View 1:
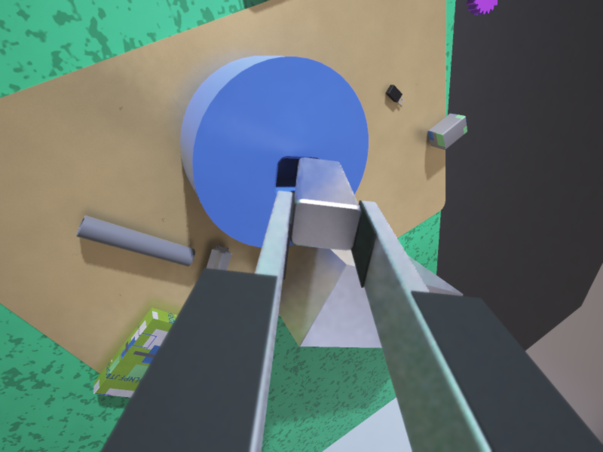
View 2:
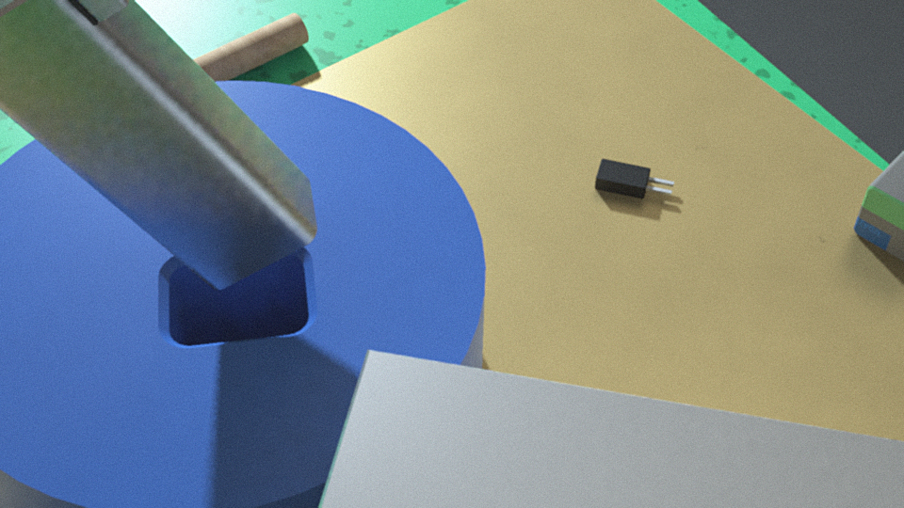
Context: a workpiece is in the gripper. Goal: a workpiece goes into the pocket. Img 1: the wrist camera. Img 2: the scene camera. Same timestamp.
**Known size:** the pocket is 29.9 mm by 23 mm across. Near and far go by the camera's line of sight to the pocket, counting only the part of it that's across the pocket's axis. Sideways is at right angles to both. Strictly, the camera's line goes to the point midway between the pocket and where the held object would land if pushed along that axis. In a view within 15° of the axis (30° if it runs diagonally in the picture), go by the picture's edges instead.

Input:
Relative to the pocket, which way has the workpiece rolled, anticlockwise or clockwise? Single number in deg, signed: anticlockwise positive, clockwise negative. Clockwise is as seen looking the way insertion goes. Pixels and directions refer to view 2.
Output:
2

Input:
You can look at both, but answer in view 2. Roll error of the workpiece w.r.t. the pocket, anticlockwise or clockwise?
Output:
anticlockwise

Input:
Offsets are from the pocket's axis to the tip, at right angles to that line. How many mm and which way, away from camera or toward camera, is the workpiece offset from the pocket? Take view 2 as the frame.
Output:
4.8 mm away from the camera.

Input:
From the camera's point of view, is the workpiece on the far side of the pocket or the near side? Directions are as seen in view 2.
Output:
The far side

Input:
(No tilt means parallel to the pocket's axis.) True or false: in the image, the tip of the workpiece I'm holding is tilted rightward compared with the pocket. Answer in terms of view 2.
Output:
True

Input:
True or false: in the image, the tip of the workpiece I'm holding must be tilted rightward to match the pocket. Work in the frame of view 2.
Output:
False

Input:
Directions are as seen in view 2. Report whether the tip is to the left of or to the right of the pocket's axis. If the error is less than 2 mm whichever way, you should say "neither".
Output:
right

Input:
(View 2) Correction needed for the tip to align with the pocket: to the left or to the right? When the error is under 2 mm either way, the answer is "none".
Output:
left
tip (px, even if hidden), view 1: (318, 174)
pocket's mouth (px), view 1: (298, 176)
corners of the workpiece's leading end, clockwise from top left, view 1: (300, 157), (340, 162), (335, 190), (296, 186)
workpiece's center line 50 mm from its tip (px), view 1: (321, 201)
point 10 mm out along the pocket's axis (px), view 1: (305, 181)
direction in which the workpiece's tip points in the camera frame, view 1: [0.01, -0.41, 0.91]
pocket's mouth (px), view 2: (237, 292)
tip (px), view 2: (262, 234)
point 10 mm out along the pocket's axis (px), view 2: (231, 263)
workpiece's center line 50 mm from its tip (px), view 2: (109, 91)
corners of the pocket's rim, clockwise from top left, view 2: (167, 260), (302, 245), (309, 326), (167, 342)
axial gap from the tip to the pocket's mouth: 12.1 mm
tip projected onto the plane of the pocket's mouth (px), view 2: (268, 270)
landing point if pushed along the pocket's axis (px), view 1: (309, 169)

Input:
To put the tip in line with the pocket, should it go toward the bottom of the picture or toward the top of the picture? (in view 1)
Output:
down

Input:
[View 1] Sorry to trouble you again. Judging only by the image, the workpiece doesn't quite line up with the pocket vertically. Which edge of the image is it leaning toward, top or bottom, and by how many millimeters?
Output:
Top, 8.0 mm
